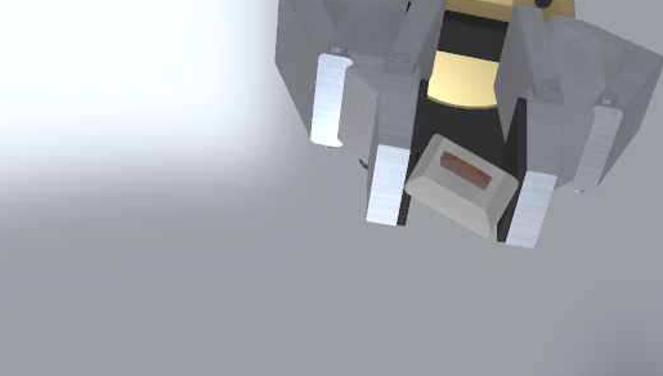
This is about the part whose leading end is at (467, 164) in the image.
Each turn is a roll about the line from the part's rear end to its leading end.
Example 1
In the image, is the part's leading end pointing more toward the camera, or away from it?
toward
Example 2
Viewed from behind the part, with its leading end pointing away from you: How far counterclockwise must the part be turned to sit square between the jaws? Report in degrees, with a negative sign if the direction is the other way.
-20
